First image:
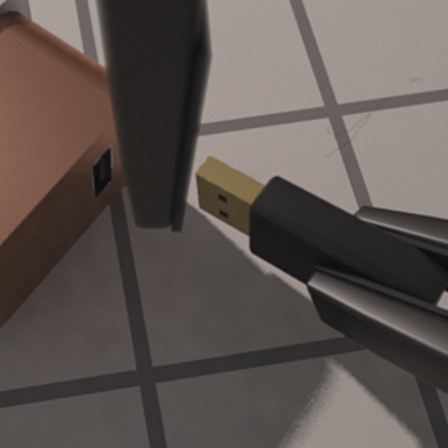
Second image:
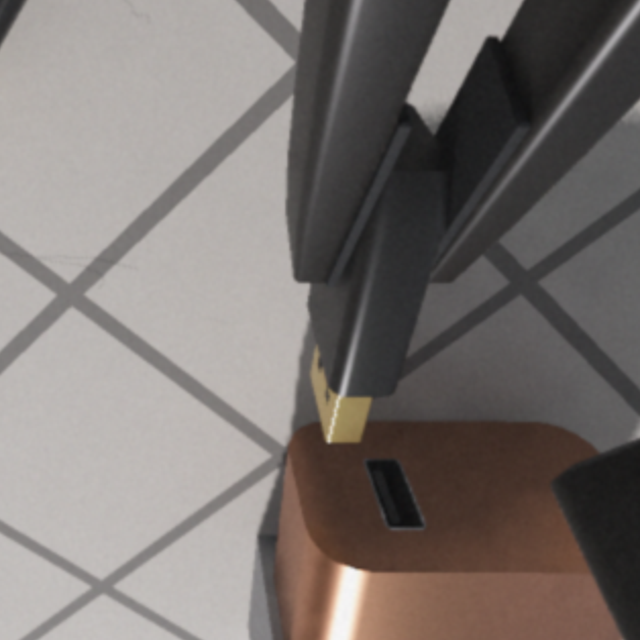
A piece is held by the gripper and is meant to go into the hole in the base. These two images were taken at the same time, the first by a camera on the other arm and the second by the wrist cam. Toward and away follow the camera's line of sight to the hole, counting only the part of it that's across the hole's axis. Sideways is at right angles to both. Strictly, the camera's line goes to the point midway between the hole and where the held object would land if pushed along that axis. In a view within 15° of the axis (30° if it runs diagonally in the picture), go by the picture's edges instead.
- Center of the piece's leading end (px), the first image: [203, 182]
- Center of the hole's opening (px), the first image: [102, 173]
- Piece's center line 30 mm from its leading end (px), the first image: [357, 267]
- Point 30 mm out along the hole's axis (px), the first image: [243, 271]
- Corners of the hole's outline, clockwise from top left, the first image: [110, 145], [112, 179], [95, 198], [92, 166]
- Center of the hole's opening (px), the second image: [393, 492]
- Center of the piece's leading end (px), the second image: [333, 407]
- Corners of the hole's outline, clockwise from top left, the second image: [364, 460], [397, 460], [425, 528], [388, 527]
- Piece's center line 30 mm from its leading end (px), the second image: [374, 233]
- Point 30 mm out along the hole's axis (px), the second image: [431, 322]
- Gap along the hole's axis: 14.8 mm
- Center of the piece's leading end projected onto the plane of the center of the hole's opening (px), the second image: [321, 484]
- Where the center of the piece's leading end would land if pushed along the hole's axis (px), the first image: [137, 137]
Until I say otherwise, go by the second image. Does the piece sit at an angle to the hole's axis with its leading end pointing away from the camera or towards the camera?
Away
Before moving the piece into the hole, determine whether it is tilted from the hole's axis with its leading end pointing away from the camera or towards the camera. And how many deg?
Away, 9 degrees
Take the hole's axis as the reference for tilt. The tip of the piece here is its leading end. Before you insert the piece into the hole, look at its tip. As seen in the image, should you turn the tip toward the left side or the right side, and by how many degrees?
The right side, 3 degrees
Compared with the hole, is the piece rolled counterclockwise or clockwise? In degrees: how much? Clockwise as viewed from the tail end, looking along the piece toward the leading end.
0 degrees
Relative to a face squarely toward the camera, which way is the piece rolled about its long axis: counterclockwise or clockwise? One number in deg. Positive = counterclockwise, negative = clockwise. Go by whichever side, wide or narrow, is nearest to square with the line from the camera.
21
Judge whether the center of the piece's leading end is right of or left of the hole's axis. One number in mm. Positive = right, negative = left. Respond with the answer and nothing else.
-9.9
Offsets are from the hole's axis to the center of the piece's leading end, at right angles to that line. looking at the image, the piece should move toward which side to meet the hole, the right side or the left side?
the right side
